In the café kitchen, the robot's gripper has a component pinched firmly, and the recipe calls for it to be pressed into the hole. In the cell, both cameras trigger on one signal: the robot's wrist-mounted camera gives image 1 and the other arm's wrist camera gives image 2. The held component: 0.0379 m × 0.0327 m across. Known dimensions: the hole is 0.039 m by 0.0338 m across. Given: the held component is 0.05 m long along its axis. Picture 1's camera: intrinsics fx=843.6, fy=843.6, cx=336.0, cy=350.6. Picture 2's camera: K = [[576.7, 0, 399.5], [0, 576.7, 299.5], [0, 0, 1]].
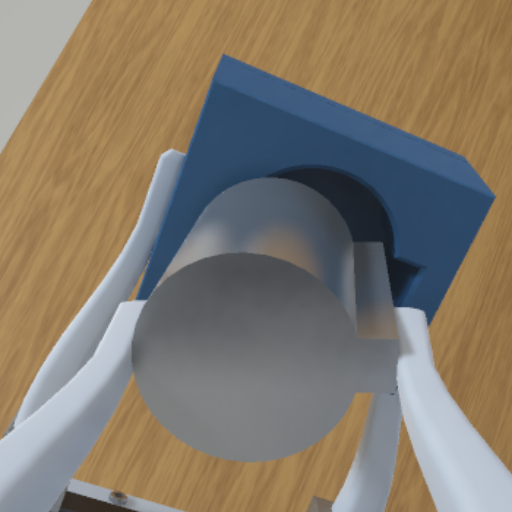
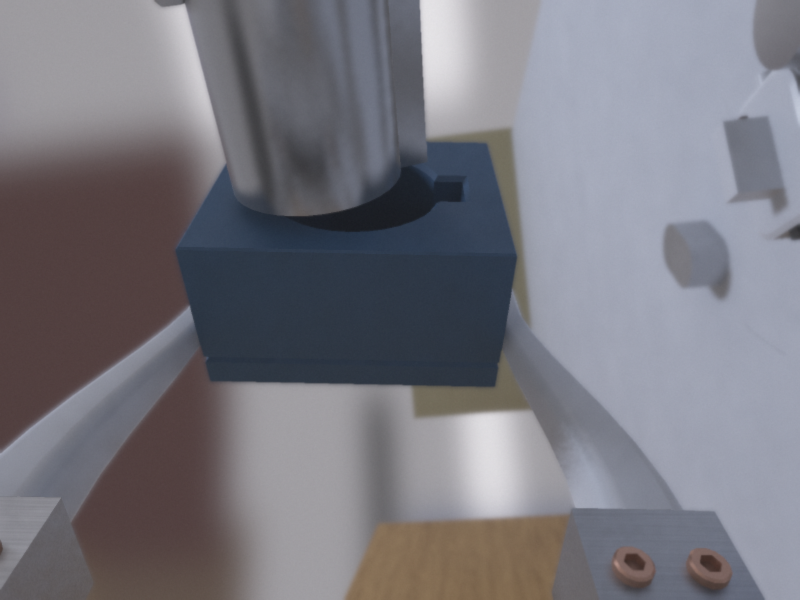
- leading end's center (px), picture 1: [272, 260]
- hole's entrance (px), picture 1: [311, 252]
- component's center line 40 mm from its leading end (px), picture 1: [252, 337]
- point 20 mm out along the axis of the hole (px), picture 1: [315, 291]
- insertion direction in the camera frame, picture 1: [-0.06, -0.45, 0.89]
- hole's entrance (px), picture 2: [356, 186]
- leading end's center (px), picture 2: [317, 176]
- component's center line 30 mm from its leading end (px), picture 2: [290, 8]
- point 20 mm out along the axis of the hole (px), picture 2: [352, 87]
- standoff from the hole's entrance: 4 mm
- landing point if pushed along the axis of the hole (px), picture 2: [319, 193]
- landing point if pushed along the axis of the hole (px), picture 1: [272, 254]
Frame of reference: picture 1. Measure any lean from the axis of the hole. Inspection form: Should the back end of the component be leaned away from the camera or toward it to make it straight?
The back end should be leaned 4° away from the camera.
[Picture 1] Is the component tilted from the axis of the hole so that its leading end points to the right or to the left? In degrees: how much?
right, 4 degrees
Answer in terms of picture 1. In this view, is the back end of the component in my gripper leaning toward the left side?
Yes
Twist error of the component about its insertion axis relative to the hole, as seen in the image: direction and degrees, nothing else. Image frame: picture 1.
counterclockwise 22°
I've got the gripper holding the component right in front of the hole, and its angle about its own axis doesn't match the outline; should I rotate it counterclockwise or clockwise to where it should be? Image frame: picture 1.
Rotate it 22° clockwise.
